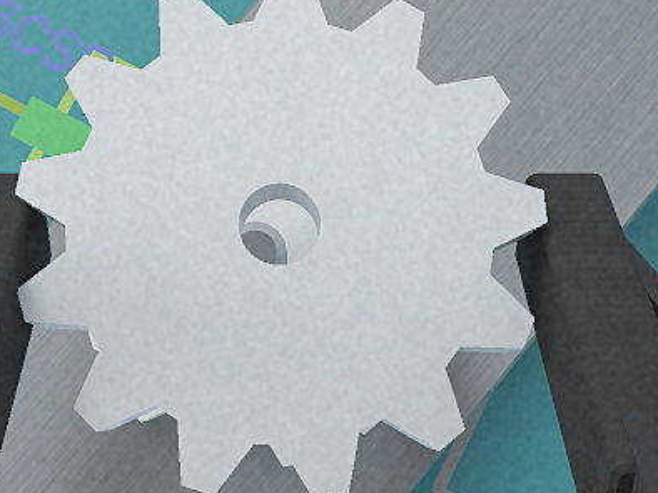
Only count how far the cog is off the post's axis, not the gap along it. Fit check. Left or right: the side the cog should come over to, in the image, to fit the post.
Left

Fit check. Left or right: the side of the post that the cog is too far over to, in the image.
Right

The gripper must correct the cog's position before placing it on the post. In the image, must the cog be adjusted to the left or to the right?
To the left
